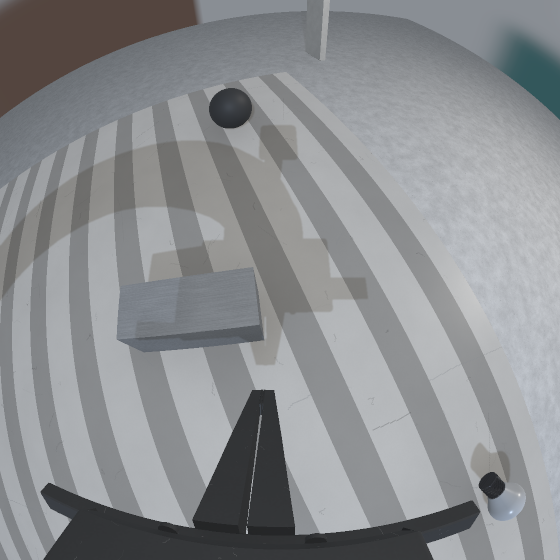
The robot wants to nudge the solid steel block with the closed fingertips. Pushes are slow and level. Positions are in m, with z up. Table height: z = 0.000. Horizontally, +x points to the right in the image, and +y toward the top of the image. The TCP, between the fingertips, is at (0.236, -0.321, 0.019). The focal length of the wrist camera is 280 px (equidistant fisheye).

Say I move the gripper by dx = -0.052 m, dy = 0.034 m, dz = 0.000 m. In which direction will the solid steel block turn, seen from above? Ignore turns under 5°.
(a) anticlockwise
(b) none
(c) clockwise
c

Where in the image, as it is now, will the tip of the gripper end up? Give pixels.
(173, 328)

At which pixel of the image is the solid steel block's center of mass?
(191, 314)
